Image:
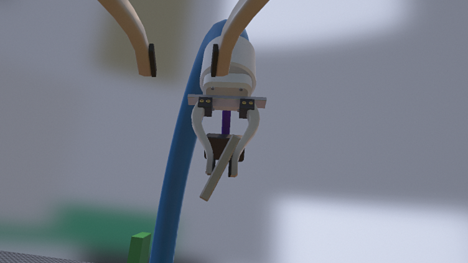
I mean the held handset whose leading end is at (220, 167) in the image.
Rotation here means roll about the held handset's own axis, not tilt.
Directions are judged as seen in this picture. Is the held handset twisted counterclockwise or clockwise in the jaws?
Clockwise
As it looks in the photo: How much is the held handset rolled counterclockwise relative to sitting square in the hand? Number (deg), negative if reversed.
-24
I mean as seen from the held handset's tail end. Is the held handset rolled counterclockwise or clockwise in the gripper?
Counterclockwise
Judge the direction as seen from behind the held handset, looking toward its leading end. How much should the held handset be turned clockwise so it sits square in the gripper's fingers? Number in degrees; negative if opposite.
+24
